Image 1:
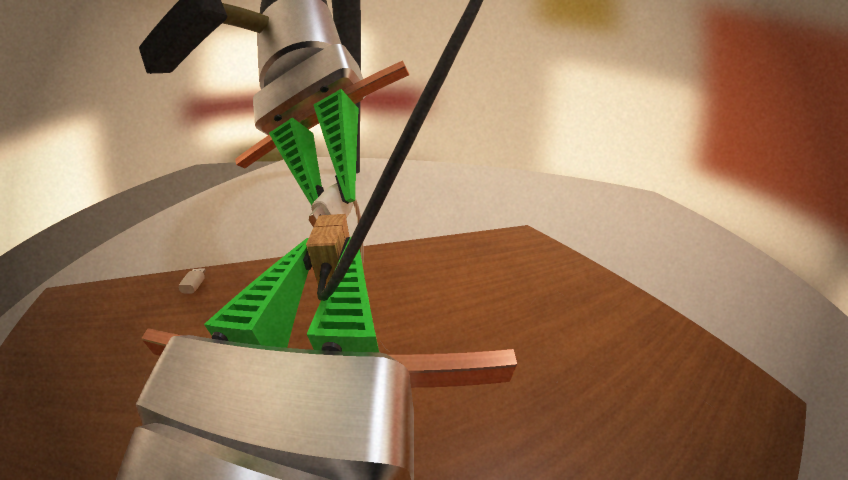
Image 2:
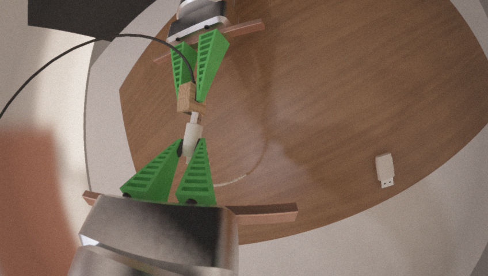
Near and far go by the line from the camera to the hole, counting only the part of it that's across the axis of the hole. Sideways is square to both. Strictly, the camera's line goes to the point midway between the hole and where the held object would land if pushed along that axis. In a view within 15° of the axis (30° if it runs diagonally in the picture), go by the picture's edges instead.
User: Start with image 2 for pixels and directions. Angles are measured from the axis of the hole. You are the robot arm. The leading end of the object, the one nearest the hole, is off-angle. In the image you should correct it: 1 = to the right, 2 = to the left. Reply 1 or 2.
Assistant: 2
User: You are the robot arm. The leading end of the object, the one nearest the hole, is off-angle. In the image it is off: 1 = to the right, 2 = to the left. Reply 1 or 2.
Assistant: 1
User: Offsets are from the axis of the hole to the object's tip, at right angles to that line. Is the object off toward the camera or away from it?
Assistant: toward
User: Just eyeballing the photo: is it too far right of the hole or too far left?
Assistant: It's too far right.
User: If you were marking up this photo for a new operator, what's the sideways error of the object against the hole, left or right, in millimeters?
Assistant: Right, 5 mm
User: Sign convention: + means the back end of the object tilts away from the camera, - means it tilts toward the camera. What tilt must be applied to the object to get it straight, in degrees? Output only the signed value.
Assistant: -7
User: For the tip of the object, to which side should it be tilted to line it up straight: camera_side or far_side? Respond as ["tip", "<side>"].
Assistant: ["tip", "far_side"]
